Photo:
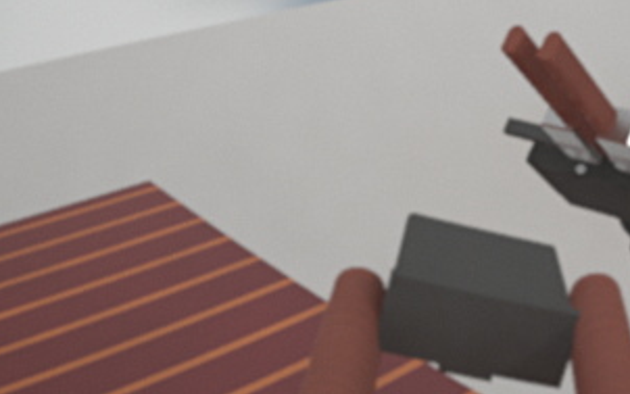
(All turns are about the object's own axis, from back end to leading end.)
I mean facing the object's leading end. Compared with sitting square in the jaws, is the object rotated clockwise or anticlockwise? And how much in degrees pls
anticlockwise, 13 deg
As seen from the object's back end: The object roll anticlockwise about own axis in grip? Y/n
no
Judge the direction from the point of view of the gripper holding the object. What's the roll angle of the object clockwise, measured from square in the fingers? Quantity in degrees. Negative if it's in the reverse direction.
13
